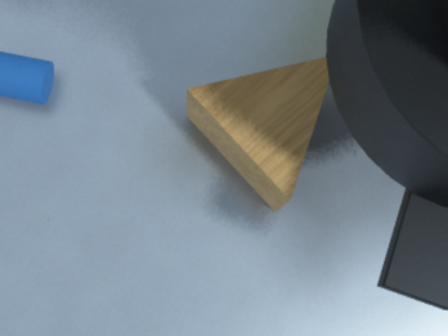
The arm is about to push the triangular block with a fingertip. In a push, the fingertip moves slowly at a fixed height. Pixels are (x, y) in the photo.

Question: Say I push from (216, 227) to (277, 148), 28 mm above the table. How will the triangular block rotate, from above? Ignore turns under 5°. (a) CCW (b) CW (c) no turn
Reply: a
